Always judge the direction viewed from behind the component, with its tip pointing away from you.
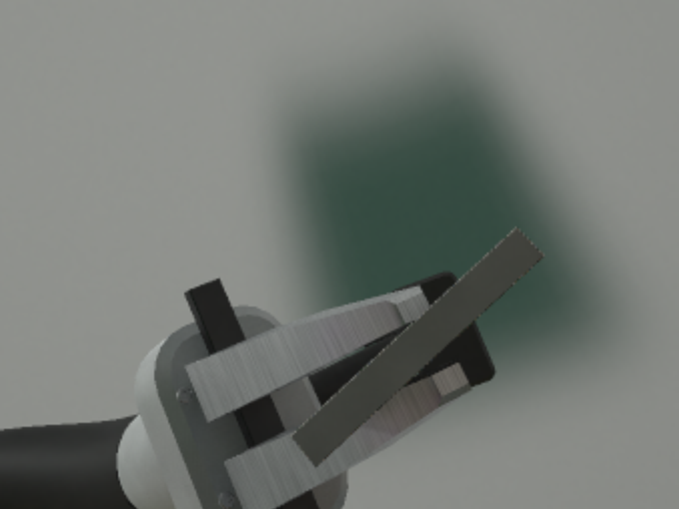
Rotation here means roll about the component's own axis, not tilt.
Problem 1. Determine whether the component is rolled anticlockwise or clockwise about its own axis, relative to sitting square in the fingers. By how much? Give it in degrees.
16 degrees clockwise
